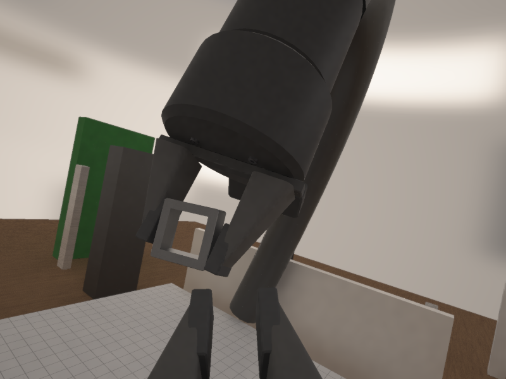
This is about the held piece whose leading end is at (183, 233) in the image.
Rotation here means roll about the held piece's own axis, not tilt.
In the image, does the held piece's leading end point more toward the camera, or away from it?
toward
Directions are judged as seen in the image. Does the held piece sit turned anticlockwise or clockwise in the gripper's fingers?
anticlockwise
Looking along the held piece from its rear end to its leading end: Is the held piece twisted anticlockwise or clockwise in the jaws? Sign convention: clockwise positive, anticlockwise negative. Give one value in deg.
9
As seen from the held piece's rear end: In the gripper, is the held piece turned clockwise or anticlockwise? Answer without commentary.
clockwise
